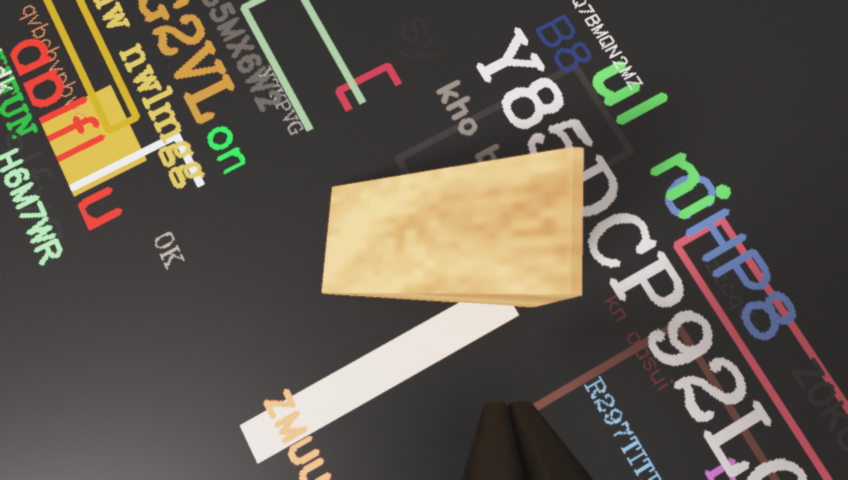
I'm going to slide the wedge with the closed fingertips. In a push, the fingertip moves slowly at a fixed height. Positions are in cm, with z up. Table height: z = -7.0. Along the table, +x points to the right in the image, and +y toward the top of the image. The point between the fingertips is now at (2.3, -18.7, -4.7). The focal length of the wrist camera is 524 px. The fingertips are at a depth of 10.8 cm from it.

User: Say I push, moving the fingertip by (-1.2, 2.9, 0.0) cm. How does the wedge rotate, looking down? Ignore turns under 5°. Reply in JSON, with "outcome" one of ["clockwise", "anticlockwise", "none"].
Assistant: {"outcome": "clockwise"}

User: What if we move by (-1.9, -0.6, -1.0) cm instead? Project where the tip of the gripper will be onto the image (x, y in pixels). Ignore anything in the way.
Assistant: (414, 434)

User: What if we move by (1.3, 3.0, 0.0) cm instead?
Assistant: (565, 270)

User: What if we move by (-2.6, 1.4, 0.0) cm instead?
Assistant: (380, 346)

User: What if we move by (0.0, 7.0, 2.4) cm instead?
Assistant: (517, 38)

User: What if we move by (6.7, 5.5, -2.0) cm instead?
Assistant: (745, 183)

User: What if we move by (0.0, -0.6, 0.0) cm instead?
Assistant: (507, 448)
